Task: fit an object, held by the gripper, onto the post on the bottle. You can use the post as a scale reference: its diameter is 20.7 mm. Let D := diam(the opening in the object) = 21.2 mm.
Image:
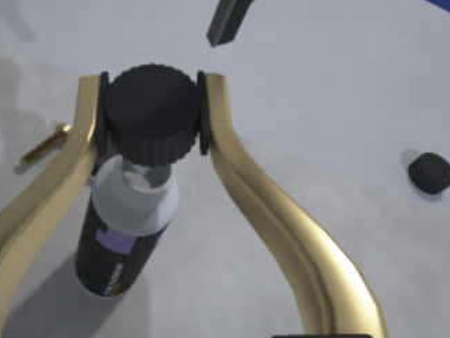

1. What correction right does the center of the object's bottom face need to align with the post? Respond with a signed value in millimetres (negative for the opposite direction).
+2.3
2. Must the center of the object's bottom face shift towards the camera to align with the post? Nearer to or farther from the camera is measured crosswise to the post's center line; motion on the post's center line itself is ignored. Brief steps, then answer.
Lower end at x=153, y=128, post at x=146, y=165
Gap along the axis ≈ 29.9 mm
Pushed straight on, it lands at x=133, y=180
Its miss has a component of 18.2 px towards the camera
Scale that way ≈ 2.67 px/mm
Offset = 18.2 / 2.67 = 6.8 mm
So: no
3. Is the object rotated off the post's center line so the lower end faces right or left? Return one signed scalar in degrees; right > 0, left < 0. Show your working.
Lower end at x=153, y=128
10 mm back along its center line: x=152, y=106
If it were straight, that would be at x=161, y=106
The difference has a component of 8.4 px left
At about 3.87 px/mm, that's 8.4 / 3.87 = 2.2 mm
Its back end leans asin(2.2 / 10) = 13° that way, so its lower end points right
So: +13
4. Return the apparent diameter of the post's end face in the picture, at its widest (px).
60 px
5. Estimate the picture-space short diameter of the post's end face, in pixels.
51 px
